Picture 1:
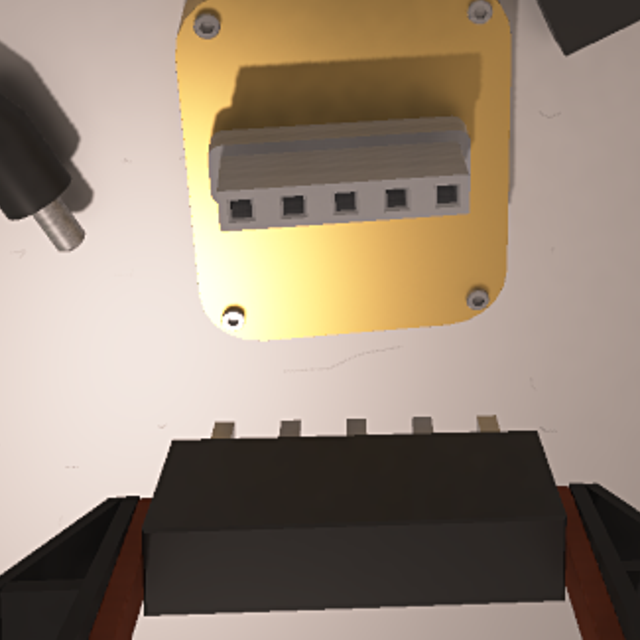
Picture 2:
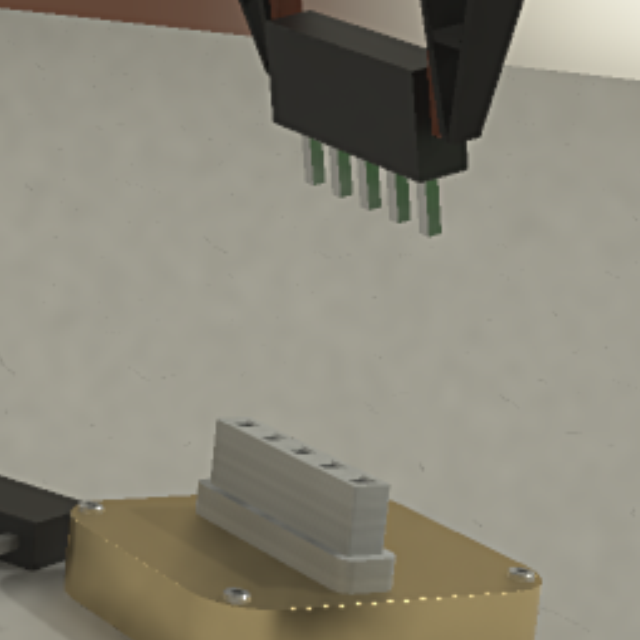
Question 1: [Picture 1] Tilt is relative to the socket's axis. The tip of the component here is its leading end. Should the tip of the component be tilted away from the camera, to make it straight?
No
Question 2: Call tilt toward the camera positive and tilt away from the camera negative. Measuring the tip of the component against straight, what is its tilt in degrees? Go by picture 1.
-15°
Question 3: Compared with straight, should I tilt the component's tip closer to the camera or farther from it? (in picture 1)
Closer to the camera.
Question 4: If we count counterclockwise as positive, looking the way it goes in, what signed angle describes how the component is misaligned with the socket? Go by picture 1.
-2°
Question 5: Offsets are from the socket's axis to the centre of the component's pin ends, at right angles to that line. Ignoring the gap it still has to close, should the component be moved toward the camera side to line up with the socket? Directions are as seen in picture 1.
Yes
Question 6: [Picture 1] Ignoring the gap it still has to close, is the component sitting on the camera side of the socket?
No
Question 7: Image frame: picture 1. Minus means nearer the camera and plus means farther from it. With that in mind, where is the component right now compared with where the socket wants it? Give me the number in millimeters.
+7.8 mm
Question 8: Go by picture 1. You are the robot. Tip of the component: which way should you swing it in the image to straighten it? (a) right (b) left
b
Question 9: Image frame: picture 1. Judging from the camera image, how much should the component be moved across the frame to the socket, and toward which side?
1.7 mm toward the right
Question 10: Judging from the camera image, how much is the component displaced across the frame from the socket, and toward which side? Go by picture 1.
1.7 mm toward the left
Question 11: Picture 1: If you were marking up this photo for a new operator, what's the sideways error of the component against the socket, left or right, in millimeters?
Left, 1.7 mm
